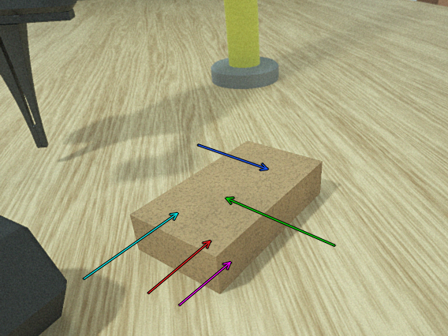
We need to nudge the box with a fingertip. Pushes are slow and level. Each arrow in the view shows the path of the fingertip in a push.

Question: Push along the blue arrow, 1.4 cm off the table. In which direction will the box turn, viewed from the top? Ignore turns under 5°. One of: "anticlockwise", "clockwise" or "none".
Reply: clockwise

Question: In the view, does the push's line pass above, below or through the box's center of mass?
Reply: Above it

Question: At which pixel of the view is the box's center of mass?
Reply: (236, 202)

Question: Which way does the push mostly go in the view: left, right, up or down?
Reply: right
